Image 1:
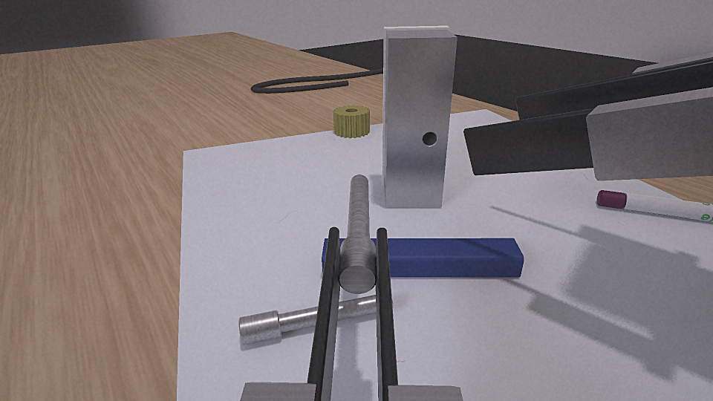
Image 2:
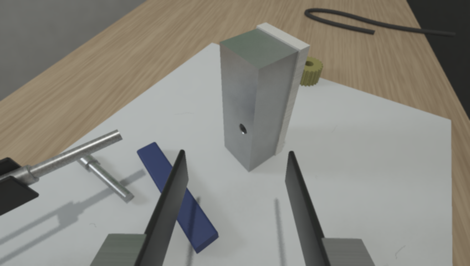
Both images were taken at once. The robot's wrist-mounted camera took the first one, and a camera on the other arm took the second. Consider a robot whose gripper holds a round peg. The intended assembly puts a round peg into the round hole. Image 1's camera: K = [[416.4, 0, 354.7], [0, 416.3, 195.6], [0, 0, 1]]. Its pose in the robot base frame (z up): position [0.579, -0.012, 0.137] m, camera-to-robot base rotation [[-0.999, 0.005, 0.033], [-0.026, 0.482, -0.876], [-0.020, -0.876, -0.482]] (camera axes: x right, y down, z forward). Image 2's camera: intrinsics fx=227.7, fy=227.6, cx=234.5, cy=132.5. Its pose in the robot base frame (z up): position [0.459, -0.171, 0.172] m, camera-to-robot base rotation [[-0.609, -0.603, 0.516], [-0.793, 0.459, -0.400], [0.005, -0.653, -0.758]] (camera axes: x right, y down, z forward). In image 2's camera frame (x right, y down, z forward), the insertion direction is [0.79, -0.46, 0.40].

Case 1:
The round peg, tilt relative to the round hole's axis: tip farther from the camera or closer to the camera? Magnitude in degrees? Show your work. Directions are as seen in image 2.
If it were straight, the round peg would be seen about 90° from end-on
It's seen about 89° from end-on
Its back end leans 90 - 89 = 1° closer to the camera, so its tip points farther from the camera
Final answer: farther, 1°
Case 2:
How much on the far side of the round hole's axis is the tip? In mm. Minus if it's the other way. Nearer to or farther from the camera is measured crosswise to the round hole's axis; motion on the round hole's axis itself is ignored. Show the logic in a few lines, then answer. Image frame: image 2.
Image 2: tip at [120, 134], round hole at [242, 129]
Image 1: tip at [359, 182], round hole at [429, 139]
Let g be the gap along the axis, d the offset away from image 2's camera, and s the offset downward in image 2
s ≈ -35.9 mm
In image 2 it looks 72.2 mm out along the axis: 0.9 g + 0.43 d + 0.05 s = 72.2
In image 1 it looks -33.7 mm across the axis (right is positive): -0.89 d + 0.46 s = -33.7
Solving: g = 73.0 mm, d = 19.3 mm
Final answer: 19.3
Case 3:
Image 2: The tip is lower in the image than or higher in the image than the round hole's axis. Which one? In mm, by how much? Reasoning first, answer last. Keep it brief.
Tip at [120, 134], round hole at [242, 129]
Gap along the axis ≈ 72.9 mm
Pushed straight in, it lands at [211, 91]
Its miss has a component of 47.4 px up in the image
Scale that way ≈ 1.32 px/mm
Offset = 47.4 / 1.32 = 35.9 mm
Final answer: higher, 35.9 mm
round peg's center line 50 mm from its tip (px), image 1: [358, 249]
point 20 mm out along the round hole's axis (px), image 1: [434, 152]
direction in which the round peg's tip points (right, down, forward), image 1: [0.02, -0.46, 0.89]
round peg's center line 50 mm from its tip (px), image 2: [32, 173]
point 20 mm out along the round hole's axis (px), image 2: [220, 142]
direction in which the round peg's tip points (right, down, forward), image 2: [0.79, -0.44, 0.43]
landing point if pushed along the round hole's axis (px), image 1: [361, 125]
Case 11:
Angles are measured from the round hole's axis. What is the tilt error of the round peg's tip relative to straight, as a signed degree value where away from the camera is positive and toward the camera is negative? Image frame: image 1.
+2°
